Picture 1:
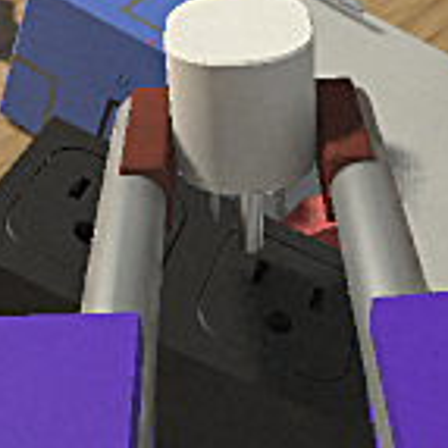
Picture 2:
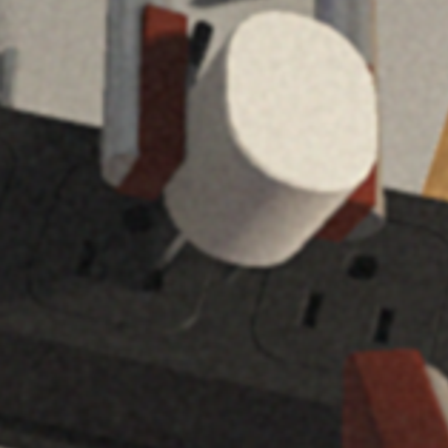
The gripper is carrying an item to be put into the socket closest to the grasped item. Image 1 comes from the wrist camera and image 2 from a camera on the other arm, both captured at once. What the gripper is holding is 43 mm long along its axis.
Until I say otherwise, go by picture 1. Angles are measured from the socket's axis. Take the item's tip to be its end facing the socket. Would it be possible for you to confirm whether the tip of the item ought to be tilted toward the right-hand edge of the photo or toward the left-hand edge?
It ought to be tilted toward the left-hand edge.
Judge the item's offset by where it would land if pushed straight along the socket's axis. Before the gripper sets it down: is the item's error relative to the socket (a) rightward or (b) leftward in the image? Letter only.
b
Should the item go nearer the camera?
Yes
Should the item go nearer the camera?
Yes
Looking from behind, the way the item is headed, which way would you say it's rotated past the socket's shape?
Counterclockwise.
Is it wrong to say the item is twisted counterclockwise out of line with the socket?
No
